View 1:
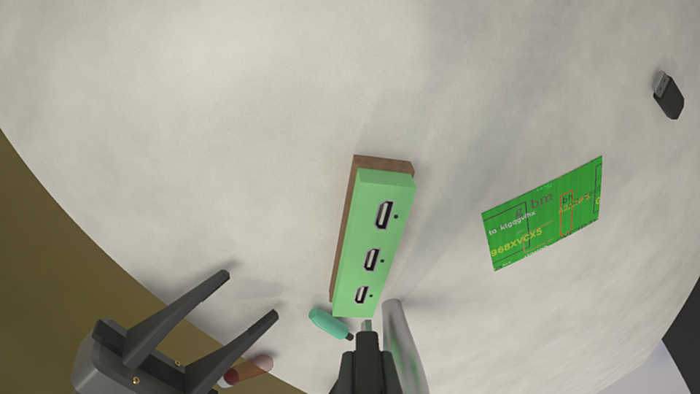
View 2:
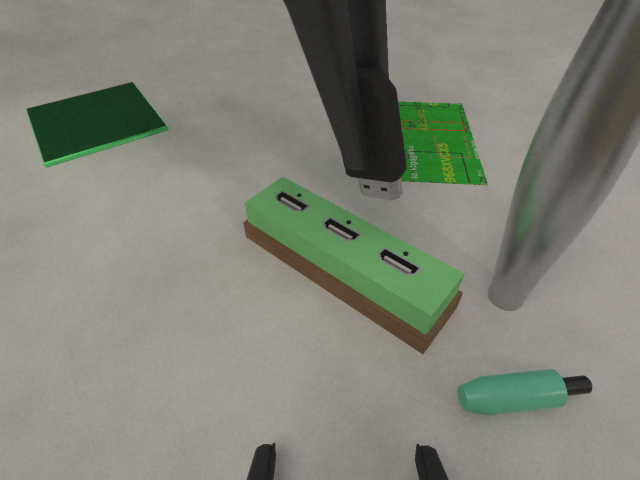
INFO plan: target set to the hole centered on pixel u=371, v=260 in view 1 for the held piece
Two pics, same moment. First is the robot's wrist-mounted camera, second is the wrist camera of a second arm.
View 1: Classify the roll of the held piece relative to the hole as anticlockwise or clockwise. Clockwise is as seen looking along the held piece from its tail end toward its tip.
anticlockwise

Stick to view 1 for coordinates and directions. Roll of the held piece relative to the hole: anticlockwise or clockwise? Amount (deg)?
anticlockwise, 9°

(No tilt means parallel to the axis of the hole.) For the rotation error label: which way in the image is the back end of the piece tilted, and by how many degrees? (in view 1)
Left, 2°

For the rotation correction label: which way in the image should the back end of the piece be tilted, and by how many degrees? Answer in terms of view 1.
Right, 2°

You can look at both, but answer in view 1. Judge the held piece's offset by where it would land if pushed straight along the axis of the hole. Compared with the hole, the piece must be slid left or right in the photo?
Right

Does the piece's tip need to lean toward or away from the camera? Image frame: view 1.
It needs to lean toward the camera.

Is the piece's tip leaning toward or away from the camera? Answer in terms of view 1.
It's leaning away from the camera.

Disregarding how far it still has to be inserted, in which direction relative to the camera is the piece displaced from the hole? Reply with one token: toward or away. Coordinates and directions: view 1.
away

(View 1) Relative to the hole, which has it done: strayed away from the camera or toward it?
away

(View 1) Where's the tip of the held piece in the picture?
(365, 330)

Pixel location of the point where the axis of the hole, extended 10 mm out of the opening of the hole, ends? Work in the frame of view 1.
(373, 275)

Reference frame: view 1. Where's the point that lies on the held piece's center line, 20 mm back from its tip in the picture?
(367, 364)

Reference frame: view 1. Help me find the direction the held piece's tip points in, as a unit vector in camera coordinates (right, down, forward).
[0.01, -0.36, 0.93]

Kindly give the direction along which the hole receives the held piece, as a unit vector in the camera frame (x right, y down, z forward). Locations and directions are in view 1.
[-0.06, -0.57, 0.82]

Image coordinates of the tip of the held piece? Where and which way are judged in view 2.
(380, 194)

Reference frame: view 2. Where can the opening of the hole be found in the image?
(340, 229)

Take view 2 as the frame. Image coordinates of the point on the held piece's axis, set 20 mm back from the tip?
(370, 140)

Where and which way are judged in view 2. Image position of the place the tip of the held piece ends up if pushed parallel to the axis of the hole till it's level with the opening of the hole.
(373, 253)

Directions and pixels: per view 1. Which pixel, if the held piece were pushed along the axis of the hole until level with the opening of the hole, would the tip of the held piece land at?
(360, 283)
